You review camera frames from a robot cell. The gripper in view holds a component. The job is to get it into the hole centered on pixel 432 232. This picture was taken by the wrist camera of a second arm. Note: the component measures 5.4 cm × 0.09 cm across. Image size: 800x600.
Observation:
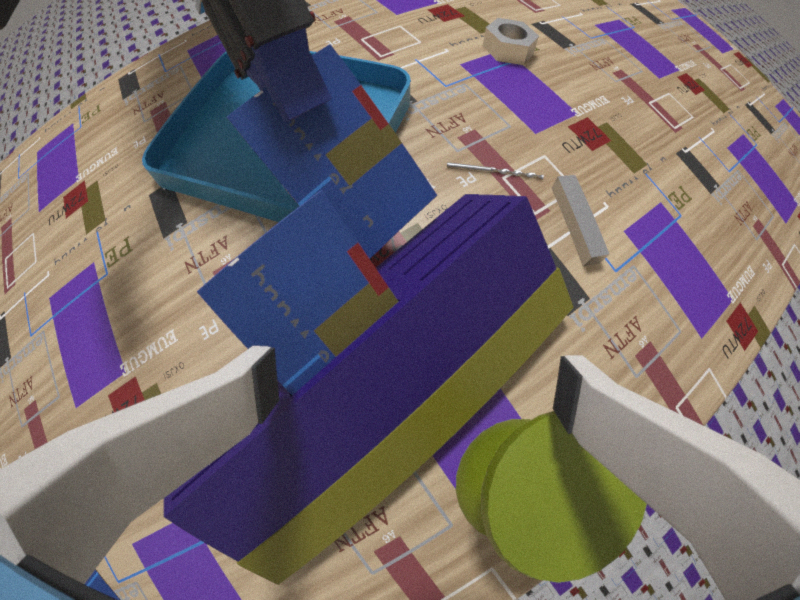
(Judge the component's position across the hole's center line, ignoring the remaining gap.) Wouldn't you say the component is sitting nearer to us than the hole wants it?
Yes
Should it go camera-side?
No.
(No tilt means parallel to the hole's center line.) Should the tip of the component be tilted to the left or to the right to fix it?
The tip should be tilted to the left.
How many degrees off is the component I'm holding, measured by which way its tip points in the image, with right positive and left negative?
4°
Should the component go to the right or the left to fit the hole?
It should go to the right.
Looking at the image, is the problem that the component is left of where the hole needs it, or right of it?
It's left of it.
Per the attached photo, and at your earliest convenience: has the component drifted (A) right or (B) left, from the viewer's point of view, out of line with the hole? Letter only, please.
B
